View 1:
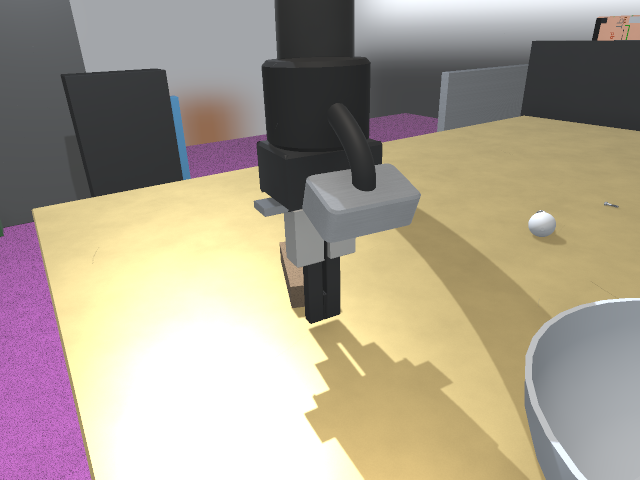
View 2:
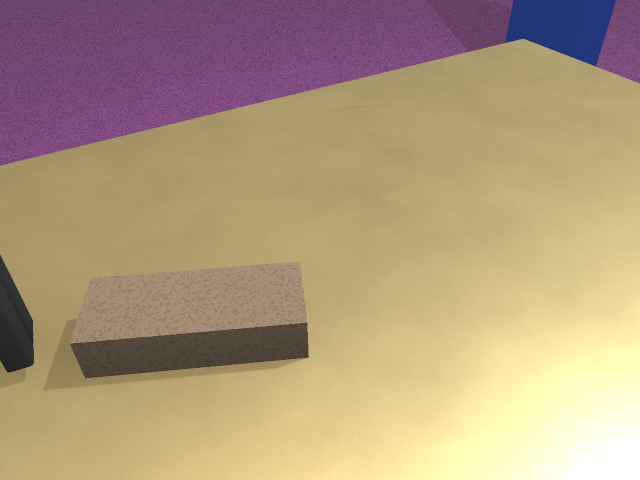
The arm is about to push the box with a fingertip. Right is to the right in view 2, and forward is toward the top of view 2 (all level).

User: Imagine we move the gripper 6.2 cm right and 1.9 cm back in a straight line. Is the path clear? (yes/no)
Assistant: no
